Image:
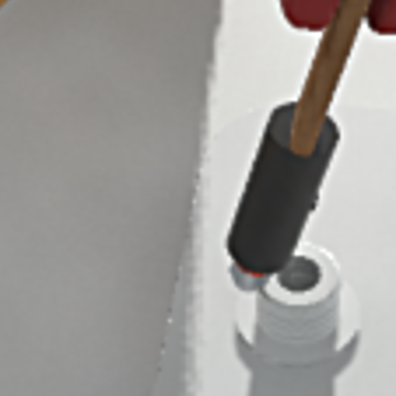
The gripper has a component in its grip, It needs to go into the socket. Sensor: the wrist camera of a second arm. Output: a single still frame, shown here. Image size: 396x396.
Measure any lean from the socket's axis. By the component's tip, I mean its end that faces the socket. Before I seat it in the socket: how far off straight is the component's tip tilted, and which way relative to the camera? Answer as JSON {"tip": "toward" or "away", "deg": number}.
{"tip": "toward", "deg": 2}
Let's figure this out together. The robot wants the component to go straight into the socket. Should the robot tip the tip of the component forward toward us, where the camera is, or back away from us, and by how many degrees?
Back away from us, 2 degrees.
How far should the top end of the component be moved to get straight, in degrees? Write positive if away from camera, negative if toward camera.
-2°
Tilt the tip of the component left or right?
Right
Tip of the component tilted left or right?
Left
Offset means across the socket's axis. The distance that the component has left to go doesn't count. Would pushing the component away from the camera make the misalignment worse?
No
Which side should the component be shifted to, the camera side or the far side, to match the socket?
The far side, 2.0 mm.
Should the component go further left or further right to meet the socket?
right
